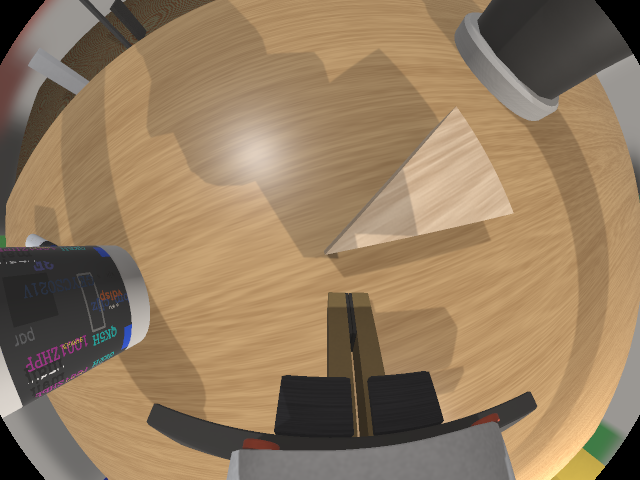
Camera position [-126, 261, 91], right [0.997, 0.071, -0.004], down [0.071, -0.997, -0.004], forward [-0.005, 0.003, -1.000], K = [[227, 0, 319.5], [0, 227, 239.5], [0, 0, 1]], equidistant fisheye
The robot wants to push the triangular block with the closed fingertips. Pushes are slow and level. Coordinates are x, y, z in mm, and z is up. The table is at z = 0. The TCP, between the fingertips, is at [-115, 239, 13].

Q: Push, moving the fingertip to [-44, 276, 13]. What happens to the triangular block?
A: It slides along with almost no turn.

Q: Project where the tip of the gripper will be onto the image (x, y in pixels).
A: [505, 219]
